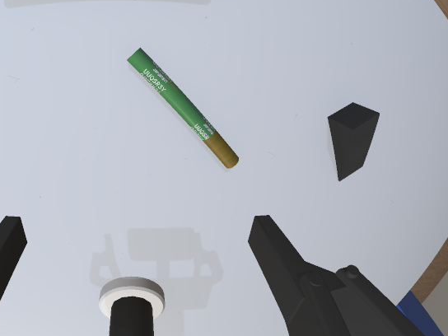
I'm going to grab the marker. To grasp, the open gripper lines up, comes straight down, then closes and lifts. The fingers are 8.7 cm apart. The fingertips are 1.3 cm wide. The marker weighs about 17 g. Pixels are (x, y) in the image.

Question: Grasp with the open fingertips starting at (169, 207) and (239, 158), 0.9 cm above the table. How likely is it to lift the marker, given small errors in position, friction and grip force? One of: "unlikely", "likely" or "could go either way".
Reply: could go either way
